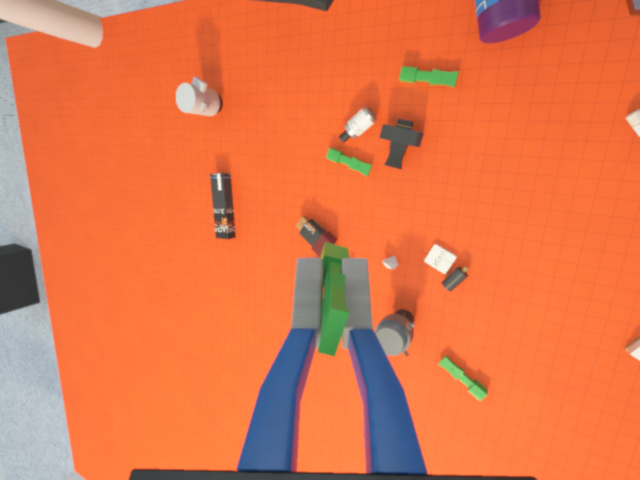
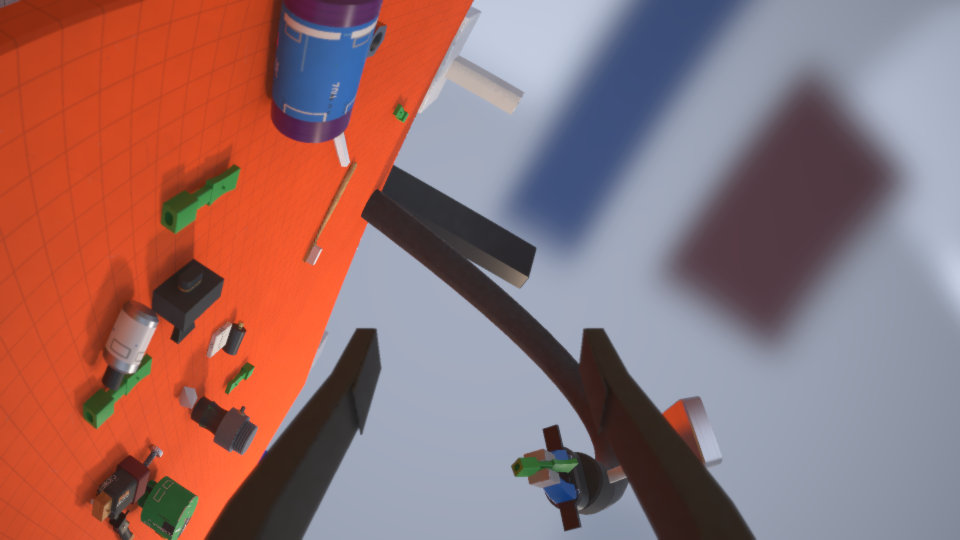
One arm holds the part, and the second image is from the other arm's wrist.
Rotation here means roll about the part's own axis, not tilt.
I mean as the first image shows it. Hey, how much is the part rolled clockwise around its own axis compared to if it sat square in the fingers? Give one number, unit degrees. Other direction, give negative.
+15
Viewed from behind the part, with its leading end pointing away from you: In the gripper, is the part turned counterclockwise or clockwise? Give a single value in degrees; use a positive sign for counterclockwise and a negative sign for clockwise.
-15
